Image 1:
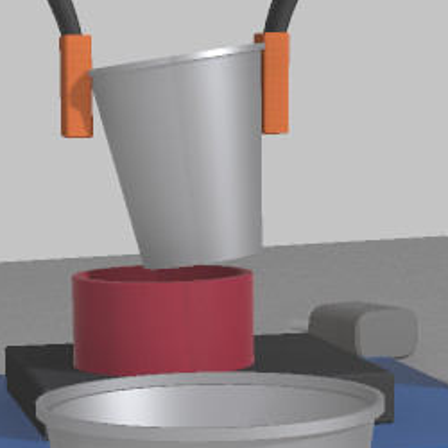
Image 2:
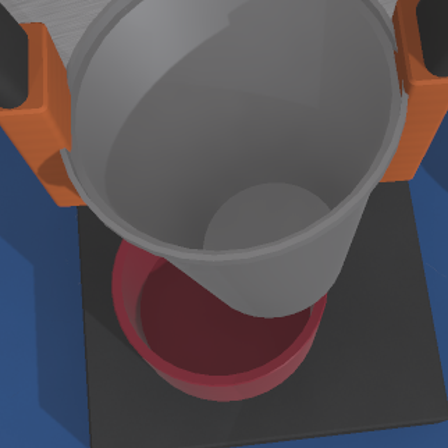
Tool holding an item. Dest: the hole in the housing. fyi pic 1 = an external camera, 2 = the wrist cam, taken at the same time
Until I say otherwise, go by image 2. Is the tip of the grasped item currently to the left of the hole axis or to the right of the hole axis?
Right
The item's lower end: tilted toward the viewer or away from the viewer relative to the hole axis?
Toward
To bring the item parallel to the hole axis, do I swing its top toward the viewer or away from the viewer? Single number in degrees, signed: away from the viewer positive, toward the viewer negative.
-2
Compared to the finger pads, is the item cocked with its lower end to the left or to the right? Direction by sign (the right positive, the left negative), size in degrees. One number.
8
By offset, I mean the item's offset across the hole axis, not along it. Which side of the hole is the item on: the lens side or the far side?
the far side
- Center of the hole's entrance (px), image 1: (162, 273)
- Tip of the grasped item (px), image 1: (203, 258)
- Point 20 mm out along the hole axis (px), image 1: (161, 211)
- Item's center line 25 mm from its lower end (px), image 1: (192, 182)
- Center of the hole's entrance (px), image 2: (219, 279)
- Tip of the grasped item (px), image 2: (271, 247)
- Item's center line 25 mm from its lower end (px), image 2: (259, 205)
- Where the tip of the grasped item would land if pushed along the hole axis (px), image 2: (271, 252)
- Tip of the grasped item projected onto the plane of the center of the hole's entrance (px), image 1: (203, 269)
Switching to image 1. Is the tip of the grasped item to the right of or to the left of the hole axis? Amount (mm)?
13.4 mm right
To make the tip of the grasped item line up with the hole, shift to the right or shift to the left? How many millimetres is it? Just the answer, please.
13.4 mm left
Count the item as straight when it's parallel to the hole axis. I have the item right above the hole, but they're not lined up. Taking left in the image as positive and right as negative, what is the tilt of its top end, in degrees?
7°
